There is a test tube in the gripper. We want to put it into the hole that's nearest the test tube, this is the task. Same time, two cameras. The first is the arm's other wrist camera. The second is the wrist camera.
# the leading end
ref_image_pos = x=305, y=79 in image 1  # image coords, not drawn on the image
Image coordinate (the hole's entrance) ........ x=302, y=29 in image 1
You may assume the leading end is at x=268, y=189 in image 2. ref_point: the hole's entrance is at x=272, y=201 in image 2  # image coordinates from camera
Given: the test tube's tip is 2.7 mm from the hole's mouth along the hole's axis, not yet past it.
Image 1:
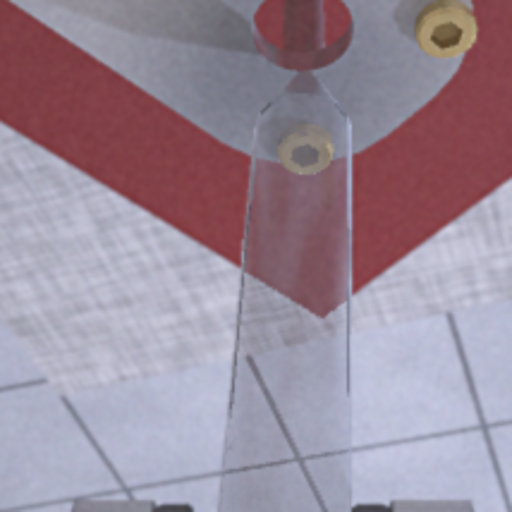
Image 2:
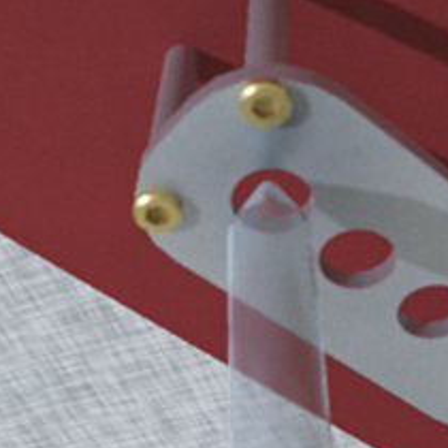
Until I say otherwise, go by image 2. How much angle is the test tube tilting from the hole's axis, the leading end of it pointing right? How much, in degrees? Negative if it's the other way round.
-2
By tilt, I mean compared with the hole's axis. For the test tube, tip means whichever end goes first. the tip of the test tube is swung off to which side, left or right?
left
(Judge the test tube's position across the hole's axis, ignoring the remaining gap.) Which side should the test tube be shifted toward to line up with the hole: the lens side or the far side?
the far side
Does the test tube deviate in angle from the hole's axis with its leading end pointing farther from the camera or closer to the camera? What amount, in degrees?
0°
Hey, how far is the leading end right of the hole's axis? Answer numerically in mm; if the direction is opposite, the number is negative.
-0.4
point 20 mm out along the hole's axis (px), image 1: x=304, y=164
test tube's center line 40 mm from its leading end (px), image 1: x=289, y=407
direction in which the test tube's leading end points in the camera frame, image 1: [0.05, -0.69, 0.73]
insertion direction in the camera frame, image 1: [0.01, -0.69, 0.73]
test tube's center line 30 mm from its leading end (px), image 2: x=277, y=383
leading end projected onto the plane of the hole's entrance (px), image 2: x=268, y=175
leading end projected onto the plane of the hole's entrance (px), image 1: x=305, y=63
